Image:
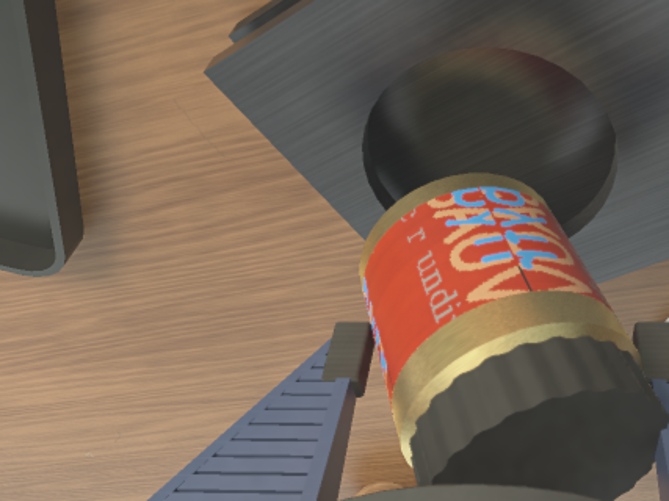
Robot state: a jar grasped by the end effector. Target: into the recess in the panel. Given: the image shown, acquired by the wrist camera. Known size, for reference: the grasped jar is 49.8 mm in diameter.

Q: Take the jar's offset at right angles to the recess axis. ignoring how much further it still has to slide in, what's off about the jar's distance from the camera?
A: it's too far

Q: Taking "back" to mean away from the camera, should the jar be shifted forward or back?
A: forward

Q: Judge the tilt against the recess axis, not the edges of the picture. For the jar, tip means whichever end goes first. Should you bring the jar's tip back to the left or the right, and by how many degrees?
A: The right, 19°

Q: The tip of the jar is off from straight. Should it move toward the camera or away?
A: toward

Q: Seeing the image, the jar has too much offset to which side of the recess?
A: The left

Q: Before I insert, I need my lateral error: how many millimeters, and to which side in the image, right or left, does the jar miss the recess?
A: 5.3 mm, left

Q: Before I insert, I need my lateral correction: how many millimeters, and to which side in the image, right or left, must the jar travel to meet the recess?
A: 5.3 mm, right
